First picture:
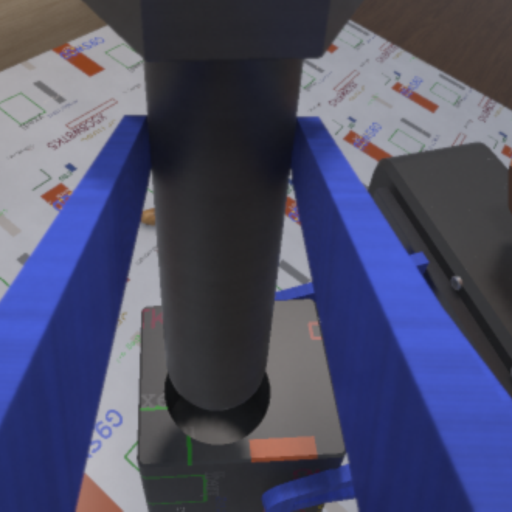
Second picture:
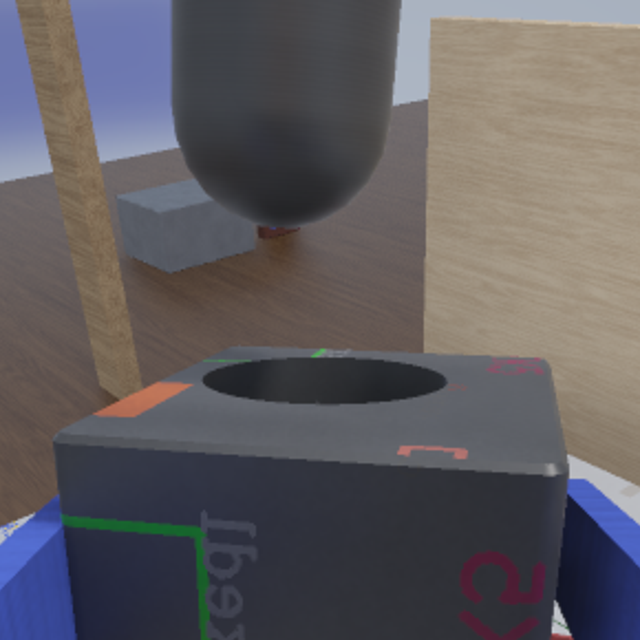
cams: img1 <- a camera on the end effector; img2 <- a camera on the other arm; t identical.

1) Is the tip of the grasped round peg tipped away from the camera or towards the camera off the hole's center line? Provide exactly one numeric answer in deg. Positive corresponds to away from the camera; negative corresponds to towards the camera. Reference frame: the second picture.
1
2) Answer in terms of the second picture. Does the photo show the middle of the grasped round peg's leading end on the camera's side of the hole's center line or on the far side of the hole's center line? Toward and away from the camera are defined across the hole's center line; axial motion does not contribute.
Far side
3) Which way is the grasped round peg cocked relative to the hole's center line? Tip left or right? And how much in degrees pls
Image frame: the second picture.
4° left
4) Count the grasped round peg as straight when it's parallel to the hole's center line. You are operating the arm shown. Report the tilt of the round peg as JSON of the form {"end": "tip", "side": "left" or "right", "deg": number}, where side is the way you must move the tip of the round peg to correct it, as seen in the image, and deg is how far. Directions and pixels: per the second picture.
{"end": "tip", "side": "right", "deg": 4}
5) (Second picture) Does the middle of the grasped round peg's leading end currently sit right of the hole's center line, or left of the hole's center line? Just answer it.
Left
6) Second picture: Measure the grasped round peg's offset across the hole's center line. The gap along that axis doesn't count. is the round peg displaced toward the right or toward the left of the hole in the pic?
toward the left
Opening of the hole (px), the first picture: (217, 388)
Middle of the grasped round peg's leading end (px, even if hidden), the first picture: (215, 381)
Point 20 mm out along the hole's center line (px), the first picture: (218, 355)
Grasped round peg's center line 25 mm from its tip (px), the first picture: (216, 325)
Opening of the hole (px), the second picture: (324, 377)
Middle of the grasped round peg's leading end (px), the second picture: (277, 226)
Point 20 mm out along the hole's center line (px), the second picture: (325, 210)
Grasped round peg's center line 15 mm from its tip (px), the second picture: (283, 89)
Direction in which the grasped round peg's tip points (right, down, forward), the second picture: [-0.07, 0.92, 0.38]
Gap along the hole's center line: 18.1 mm
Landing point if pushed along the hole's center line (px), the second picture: (279, 374)
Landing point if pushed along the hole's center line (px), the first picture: (215, 410)
